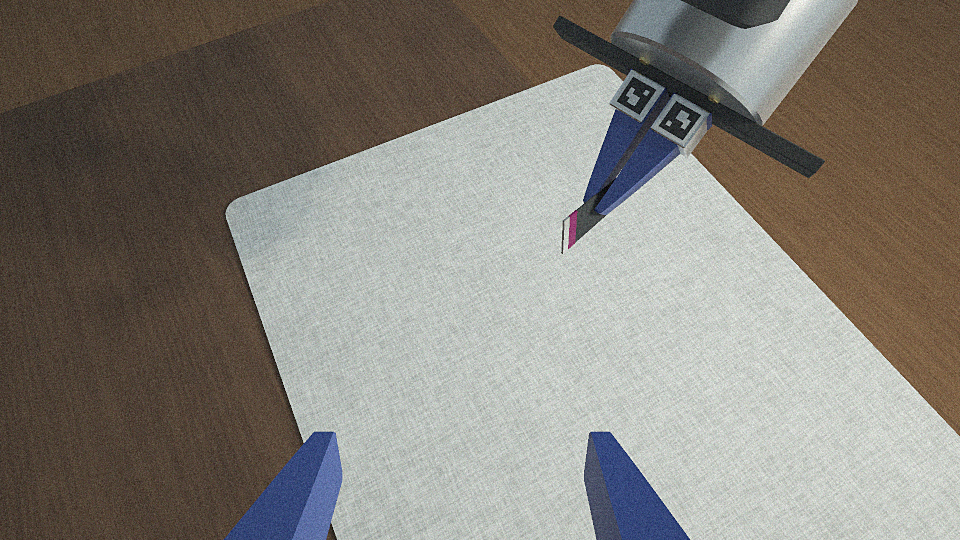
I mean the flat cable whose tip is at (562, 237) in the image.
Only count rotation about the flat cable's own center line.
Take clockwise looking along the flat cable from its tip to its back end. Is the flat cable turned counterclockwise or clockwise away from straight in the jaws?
counterclockwise
